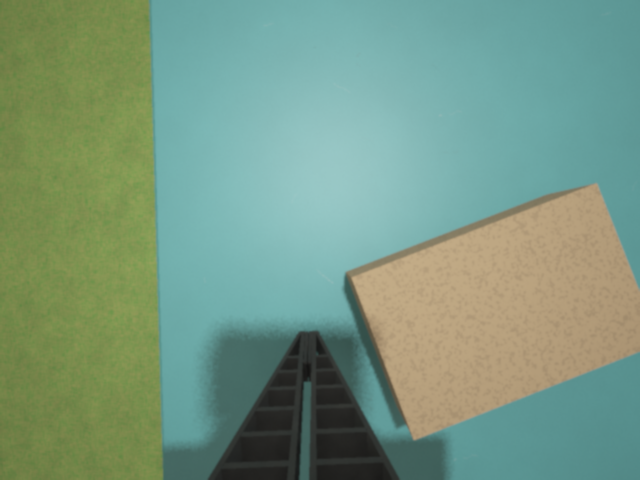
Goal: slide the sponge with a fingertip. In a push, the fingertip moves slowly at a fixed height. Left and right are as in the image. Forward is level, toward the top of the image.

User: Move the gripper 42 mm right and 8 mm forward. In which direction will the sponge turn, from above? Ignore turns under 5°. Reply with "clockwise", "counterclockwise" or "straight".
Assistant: straight
